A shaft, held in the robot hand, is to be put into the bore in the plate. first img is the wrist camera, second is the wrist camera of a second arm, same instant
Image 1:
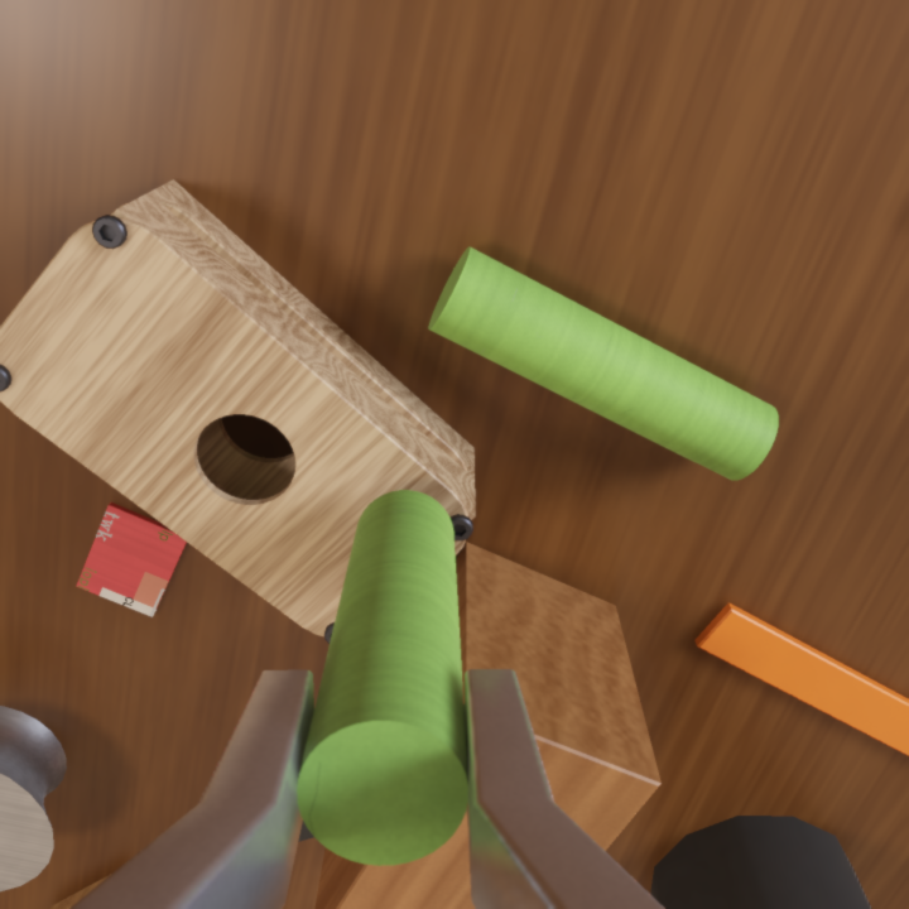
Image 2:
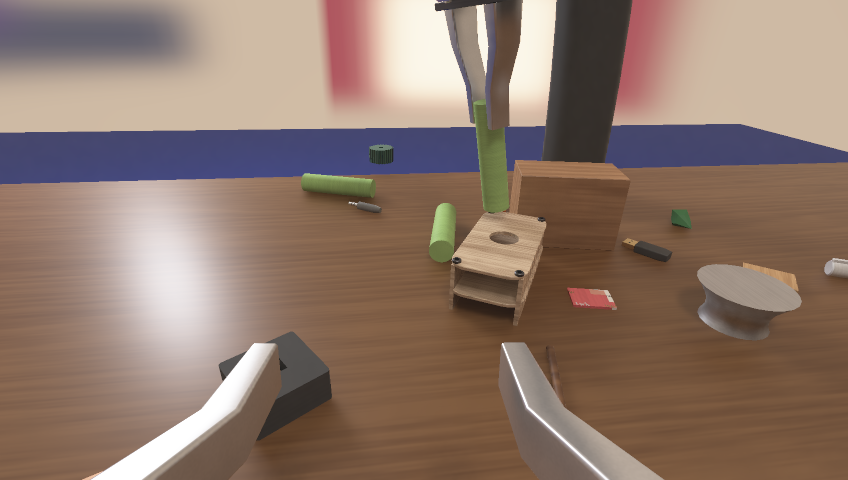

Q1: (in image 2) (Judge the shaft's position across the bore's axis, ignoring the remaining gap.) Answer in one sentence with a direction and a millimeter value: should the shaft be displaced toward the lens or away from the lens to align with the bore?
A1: It should be displaced 38 mm toward the lens.

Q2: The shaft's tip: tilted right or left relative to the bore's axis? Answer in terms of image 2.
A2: right

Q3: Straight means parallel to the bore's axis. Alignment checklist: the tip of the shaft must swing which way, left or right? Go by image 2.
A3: left

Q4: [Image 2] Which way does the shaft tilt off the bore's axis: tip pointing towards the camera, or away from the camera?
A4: away
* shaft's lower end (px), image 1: [405, 536]
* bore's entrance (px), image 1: [244, 460]
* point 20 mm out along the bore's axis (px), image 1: [223, 503]
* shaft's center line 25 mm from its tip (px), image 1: [401, 583]
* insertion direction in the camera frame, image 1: [0.01, -0.45, 0.89]
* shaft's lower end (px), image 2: [496, 206]
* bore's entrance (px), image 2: [504, 237]
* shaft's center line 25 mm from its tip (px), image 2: [494, 179]
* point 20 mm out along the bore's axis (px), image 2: [506, 214]
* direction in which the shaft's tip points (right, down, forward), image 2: [0.15, 0.87, 0.47]
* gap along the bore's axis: 10 mm
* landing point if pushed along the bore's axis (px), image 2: [495, 217]
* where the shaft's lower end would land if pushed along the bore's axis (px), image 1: [407, 513]
